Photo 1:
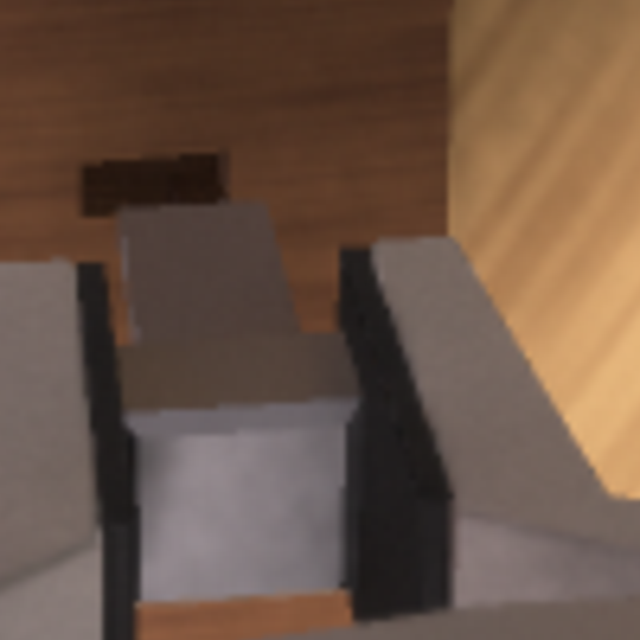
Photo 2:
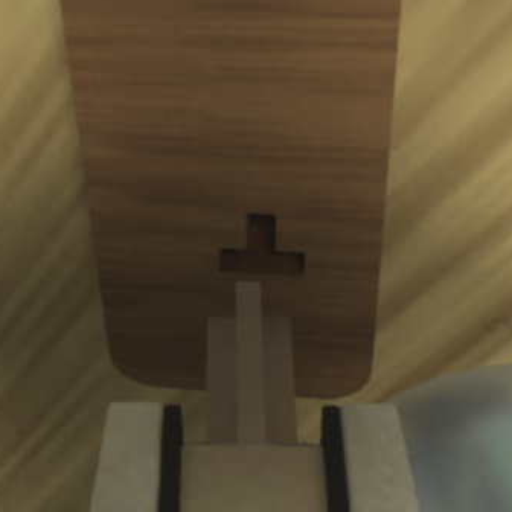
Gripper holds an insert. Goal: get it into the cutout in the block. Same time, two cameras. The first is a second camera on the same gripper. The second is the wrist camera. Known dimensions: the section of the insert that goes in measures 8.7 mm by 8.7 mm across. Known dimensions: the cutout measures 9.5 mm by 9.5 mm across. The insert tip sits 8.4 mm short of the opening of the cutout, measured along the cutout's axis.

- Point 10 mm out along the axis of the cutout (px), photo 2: [255, 316]
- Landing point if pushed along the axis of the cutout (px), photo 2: [253, 250]

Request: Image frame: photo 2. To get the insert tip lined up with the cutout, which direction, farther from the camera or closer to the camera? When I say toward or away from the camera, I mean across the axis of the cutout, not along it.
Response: Closer

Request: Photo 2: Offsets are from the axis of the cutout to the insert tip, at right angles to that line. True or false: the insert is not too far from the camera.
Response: False
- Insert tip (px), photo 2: [248, 310]
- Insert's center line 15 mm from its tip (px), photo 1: [216, 388]
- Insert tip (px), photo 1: [192, 267]
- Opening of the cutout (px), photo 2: [261, 244]
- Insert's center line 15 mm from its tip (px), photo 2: [251, 435]
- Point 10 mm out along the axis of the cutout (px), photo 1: [182, 295]
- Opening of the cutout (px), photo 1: [156, 223]
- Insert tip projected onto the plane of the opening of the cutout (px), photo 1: [170, 208]

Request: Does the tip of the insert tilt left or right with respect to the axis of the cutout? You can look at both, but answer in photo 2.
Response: Left

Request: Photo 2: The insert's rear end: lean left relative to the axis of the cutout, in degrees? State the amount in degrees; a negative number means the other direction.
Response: -5
